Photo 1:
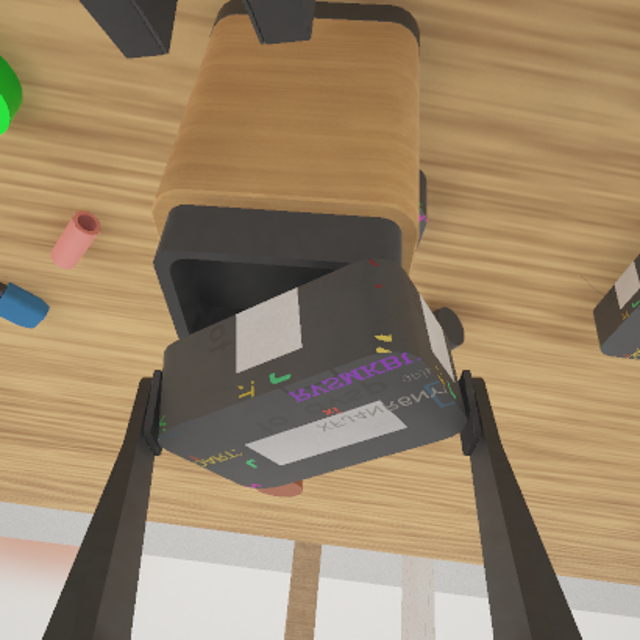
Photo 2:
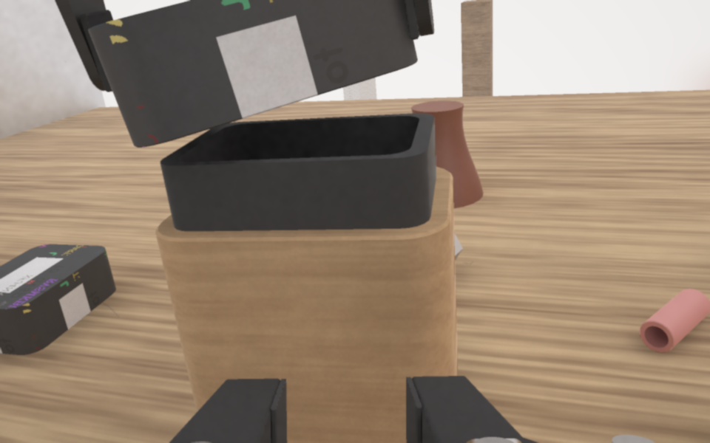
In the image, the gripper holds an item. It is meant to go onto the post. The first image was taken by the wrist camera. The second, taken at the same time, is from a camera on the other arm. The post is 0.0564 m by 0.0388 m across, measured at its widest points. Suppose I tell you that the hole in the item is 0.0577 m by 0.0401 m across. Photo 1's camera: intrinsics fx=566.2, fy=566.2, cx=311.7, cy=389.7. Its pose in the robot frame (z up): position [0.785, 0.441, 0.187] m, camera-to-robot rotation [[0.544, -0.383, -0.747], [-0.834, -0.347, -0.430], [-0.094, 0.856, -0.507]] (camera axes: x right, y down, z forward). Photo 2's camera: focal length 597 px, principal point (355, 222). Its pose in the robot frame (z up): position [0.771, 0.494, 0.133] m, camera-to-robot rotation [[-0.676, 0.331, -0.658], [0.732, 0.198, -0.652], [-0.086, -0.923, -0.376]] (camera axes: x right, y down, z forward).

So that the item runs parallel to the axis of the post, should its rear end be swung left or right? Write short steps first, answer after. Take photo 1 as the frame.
Leading end at (307, 351)
20 mm back along its center line: (314, 424)
If it were straight, that would be at (299, 424)
The difference has a component of 15.2 px right
At about 4.45 px/mm, that's 15.2 / 4.45 = 3.4 mm
Its rear end leans asin(3.4 / 20) = 10° that way, so its leading end points left
Answer: left

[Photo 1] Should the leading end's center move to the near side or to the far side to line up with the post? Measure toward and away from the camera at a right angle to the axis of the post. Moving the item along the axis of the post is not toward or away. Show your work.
Photo 1: leading end at (307, 351), post at (279, 313)
Photo 2: leading end at (270, 97), post at (305, 136)
Let g be the gap along the axis, d the offset away from photo 1's camera, and s the offset to the right in photo 1
s ≈ 8.2 mm
In photo 1 it looks 7.8 mm out along the axis: 0.79 g + 0.61 d - 0.02 s = 7.8
In photo 2 it looks 9.6 mm out along the axis: 0.97 g + 0.22 d + 0.09 s = 9.6
Solving: g = 8.7 mm, d = 1.7 mm
Answer: near side

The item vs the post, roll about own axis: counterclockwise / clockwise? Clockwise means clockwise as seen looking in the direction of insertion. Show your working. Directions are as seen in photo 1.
Across its leading end, its midline runs from (207, 389) to (427, 305)
Matched to the post, that would run from (180, 359) to (432, 343)
So it's rolled about 30° counterclockwise
Answer: counterclockwise

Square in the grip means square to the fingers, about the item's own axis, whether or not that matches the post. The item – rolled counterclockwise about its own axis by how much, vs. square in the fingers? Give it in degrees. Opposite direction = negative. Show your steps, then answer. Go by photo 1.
Across its leading end, its midline runs from (207, 389) to (427, 305)
Square in the fingers, that would run from (180, 359) to (432, 343)
So it's rolled about 29° counterclockwise
Answer: +29

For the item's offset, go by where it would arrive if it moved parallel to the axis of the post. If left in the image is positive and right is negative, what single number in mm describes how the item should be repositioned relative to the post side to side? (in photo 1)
+8.2 mm
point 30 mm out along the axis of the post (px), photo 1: (262, 420)
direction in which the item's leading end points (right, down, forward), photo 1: [-0.08, -0.86, 0.50]
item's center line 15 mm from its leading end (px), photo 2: (249, 30)
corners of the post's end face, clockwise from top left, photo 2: (149, 166), (220, 122), (435, 112), (426, 157)
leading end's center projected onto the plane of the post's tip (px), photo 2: (275, 135)
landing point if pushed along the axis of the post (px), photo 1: (311, 322)

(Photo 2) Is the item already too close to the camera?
No

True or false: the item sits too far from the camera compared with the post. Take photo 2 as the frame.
True
